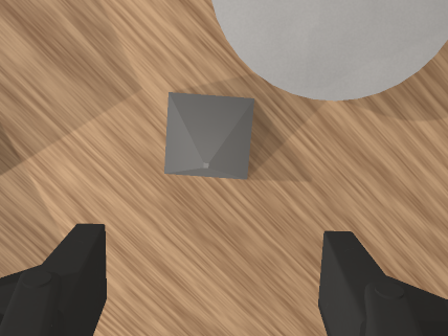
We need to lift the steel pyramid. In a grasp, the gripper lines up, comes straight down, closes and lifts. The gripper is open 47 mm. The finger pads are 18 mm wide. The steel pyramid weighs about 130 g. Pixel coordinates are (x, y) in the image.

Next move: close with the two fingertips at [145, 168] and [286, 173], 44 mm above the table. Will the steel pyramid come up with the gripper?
No.
